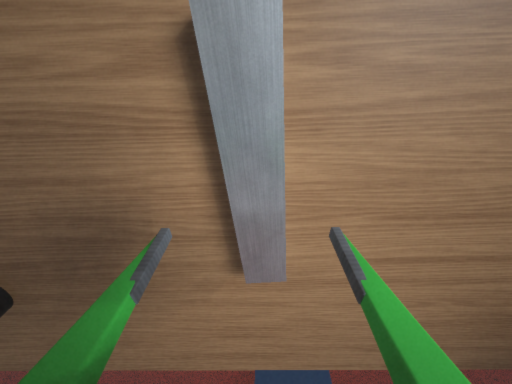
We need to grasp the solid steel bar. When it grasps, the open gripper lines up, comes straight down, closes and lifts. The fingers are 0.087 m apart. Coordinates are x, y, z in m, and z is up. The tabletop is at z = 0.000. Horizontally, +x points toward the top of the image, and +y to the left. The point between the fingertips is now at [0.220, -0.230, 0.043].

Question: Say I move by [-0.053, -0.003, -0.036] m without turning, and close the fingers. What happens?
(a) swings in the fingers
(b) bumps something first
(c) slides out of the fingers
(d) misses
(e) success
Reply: a

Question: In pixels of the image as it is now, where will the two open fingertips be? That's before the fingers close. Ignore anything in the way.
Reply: [204, 248] and [306, 247]

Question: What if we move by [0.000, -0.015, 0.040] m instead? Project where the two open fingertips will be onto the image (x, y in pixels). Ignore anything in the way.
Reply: [170, 308] and [405, 308]

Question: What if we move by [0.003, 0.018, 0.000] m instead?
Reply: [137, 228] and [297, 227]
